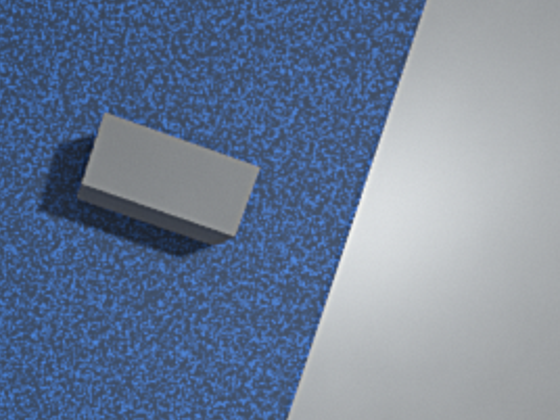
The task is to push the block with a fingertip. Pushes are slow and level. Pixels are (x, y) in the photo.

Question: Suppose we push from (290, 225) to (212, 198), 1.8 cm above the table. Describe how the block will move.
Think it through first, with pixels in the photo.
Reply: In the photo, it goes mostly left.
The center of mass is at (163, 183).
The push's line passes through the center of mass.
Pushing left, through the center of mass, slides it with almost no turn.
Answer: It slides along with almost no turn.
